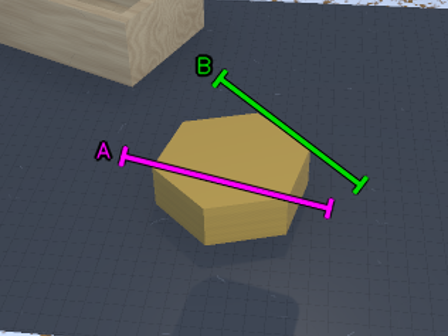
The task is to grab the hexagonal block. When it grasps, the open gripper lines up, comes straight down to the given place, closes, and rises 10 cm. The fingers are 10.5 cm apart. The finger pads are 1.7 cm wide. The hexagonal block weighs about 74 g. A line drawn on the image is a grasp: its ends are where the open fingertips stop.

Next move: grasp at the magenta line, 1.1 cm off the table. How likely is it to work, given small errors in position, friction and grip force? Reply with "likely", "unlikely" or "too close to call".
likely
